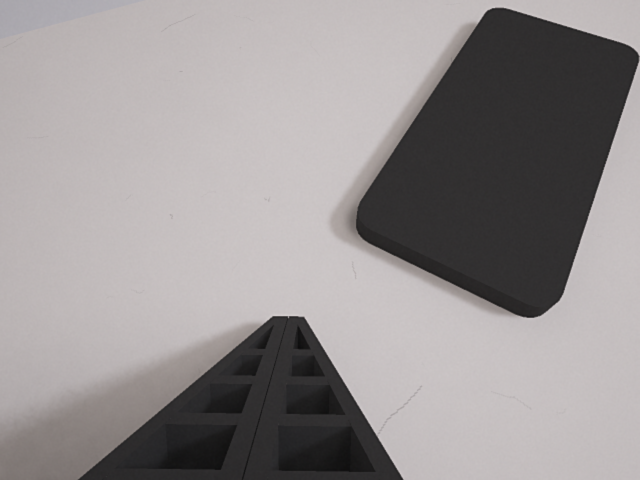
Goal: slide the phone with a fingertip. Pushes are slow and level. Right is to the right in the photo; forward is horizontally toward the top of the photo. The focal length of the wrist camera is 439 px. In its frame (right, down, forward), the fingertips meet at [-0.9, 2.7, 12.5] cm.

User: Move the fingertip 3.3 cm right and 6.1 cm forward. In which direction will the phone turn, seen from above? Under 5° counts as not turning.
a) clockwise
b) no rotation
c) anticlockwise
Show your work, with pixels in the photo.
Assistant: The push goes from [288, 333] to [386, 168].
In the photo, it goes mostly up.
The center of mass is at [511, 130].
The push's line passes left of the center of mass.
Pushing up, left of the center of mass, turns it clockwise.
Answer: a
